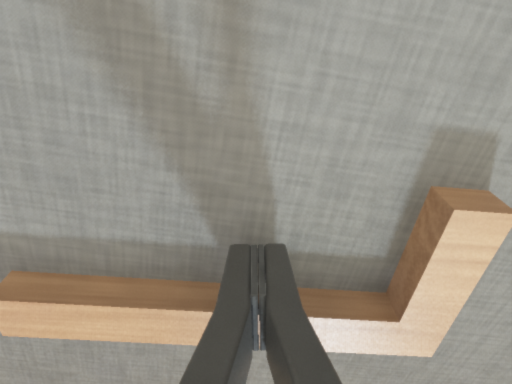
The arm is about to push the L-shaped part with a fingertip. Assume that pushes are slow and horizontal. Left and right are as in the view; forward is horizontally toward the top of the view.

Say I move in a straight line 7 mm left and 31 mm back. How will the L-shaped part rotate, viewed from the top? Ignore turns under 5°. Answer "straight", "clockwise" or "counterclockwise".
counterclockwise
